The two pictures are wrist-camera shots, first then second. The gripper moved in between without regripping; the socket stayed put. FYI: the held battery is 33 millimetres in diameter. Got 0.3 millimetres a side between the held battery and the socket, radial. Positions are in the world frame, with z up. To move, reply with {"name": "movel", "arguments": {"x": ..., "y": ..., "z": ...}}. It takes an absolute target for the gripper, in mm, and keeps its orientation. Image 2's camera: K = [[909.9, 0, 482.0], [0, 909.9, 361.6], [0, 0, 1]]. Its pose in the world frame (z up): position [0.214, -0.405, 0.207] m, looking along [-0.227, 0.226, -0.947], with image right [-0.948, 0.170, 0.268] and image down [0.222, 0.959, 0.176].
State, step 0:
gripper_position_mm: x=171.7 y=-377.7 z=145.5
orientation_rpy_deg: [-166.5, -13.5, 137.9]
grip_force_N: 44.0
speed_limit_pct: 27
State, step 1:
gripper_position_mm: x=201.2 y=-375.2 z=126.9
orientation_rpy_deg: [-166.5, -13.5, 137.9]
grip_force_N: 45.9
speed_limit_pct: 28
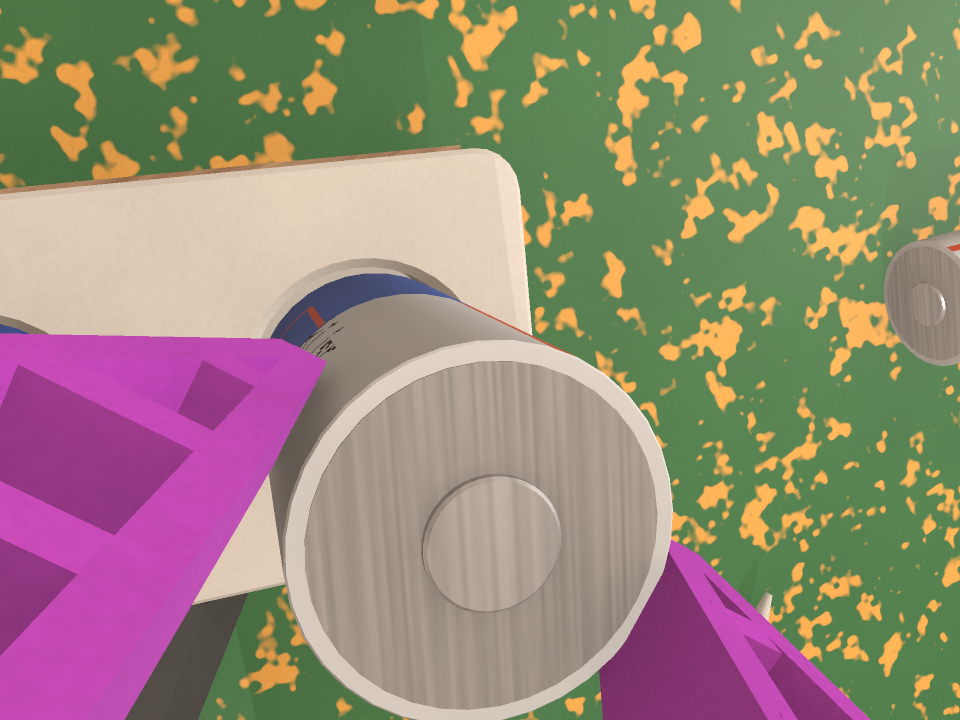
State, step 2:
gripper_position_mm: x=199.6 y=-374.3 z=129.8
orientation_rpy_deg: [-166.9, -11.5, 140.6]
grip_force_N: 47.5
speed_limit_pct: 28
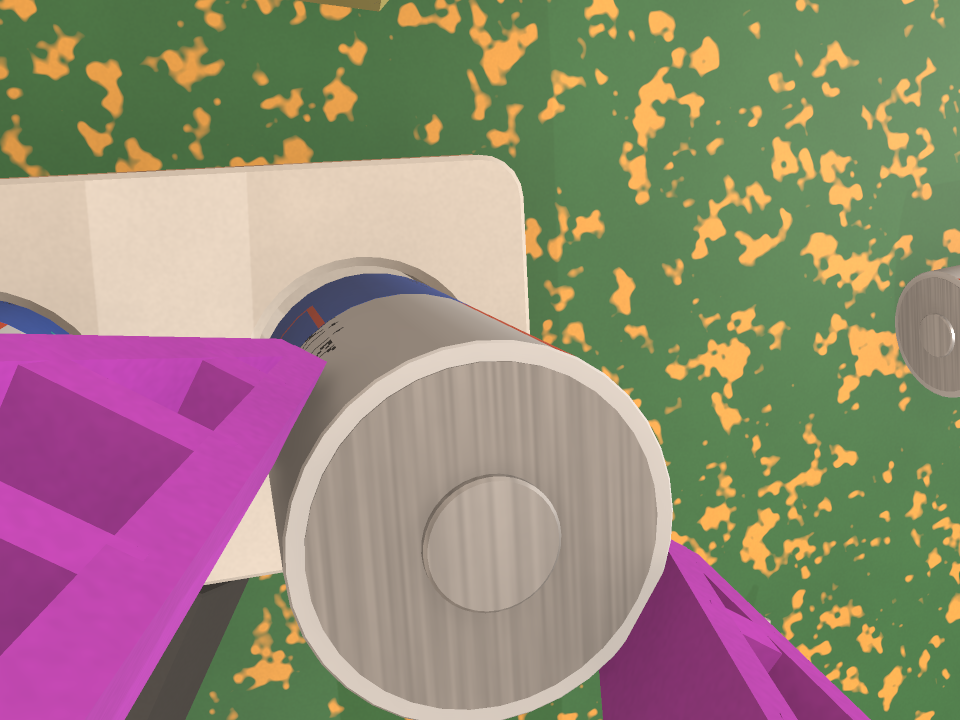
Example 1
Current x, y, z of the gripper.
x=199.6 y=-374.3 z=129.8
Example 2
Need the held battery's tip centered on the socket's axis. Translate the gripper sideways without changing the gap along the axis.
{"name": "movel", "arguments": {"x": 199.8, "y": -374.5, "z": 129.8}}
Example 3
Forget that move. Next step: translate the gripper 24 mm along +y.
{"name": "movel", "arguments": {"x": 199.6, "y": -350.3, "z": 129.8}}
